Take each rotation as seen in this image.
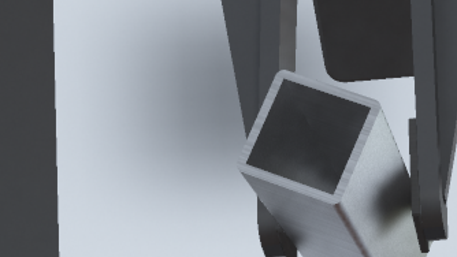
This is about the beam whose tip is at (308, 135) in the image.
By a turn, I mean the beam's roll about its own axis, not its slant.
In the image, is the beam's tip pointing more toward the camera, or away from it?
toward
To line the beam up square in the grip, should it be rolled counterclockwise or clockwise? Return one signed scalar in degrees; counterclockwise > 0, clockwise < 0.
27
